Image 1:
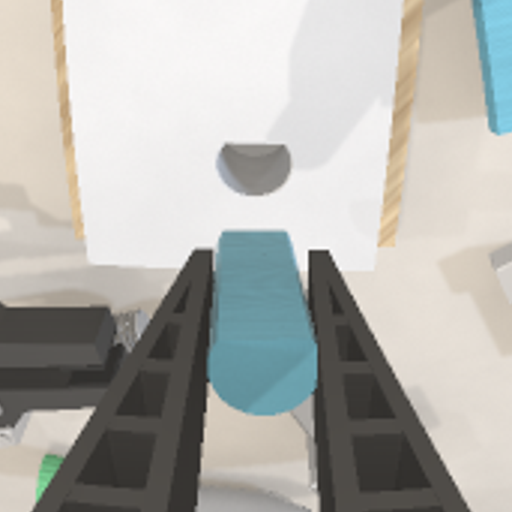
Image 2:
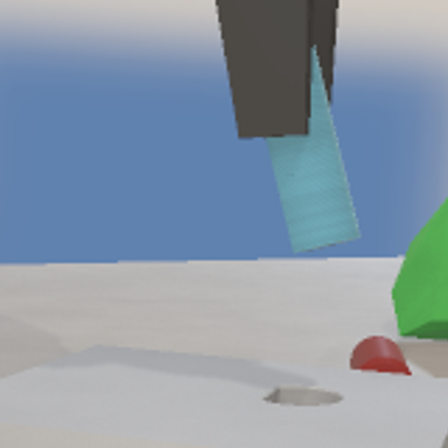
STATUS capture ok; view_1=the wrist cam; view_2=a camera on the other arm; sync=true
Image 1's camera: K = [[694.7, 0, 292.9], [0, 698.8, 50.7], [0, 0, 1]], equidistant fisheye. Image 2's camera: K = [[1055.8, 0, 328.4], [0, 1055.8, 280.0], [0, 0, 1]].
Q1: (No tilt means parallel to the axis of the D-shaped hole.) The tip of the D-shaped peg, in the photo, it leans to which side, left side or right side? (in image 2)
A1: right

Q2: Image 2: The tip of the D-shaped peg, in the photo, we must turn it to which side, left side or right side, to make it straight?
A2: left

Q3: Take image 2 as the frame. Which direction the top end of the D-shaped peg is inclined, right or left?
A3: It is inclined to the left.

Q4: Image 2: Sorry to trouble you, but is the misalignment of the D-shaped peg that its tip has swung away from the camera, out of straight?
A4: No

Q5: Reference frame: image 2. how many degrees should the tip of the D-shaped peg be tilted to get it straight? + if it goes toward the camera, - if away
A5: -6°

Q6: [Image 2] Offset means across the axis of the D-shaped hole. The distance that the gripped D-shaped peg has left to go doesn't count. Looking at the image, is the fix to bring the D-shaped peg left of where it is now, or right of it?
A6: The fix is to bring it left.
